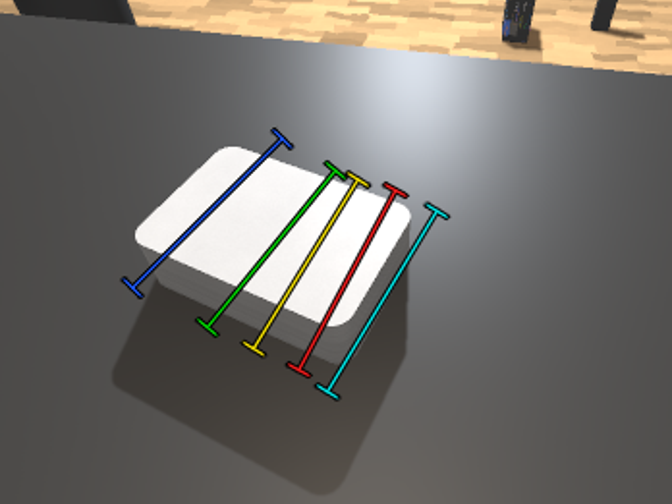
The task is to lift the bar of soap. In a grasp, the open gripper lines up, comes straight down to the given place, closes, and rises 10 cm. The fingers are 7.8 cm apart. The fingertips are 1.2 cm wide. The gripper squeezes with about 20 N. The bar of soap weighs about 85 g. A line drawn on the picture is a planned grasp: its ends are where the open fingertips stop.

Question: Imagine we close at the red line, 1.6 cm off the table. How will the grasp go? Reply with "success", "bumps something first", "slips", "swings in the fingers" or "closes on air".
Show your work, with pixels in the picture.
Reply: Open fingertips: (298, 370) and (395, 190)
Way in: clear.
The fingers overlap it by 0.8 cm from their tips.
Width at the pads: 5.3 cm
Once gripped, the pads press on it head-on.
Weight: about 85 g
Center of mass: (280, 245), 3.0 cm horizontally from the middle of where it's gripped
The pads can hold that.
Answer: success
